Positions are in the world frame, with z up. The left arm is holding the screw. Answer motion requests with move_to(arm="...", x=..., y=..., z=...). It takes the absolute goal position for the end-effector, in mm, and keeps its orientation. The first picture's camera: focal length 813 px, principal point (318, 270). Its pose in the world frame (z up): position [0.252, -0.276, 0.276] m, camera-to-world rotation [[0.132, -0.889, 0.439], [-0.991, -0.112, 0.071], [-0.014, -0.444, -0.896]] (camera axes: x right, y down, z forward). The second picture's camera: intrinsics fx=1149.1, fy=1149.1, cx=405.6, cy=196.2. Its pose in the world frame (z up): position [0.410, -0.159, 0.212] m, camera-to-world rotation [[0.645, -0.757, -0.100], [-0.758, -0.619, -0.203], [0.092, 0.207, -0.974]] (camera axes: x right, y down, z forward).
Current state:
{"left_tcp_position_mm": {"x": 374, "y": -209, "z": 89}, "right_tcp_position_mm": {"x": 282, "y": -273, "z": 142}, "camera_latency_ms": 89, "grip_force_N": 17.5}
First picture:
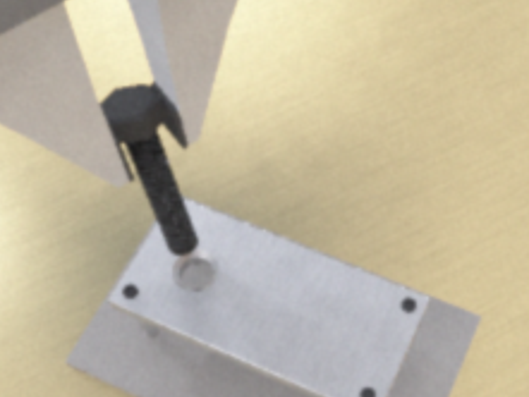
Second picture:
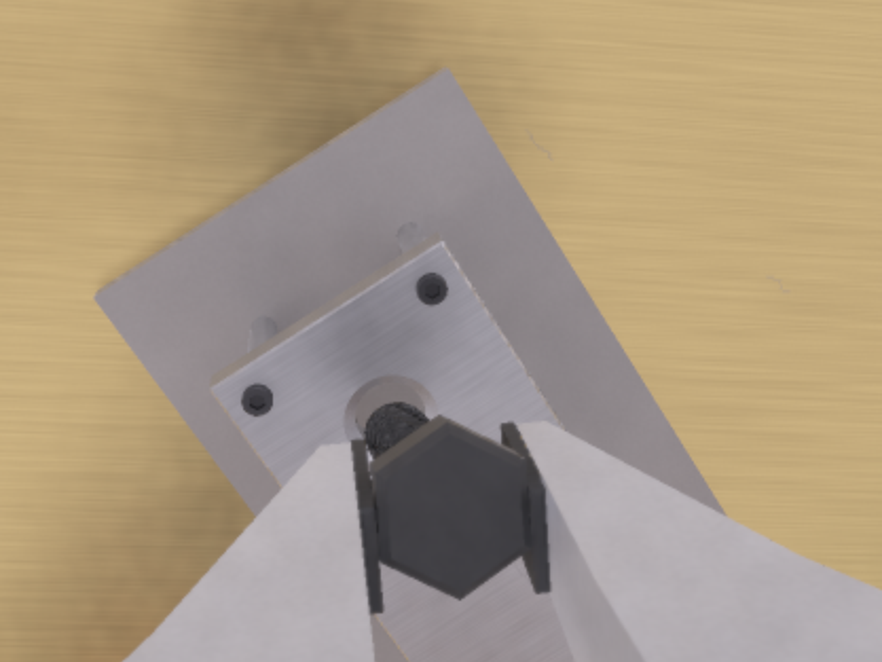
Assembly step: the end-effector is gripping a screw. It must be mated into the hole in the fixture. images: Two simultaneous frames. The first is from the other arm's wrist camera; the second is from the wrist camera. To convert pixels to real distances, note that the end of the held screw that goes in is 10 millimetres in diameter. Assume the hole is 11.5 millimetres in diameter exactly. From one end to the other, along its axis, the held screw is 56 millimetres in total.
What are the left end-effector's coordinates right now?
{"x": 374, "y": -209, "z": 89}

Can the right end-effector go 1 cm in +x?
move_to(arm="right", x=292, y=-273, z=142)

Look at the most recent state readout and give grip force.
17.5 N
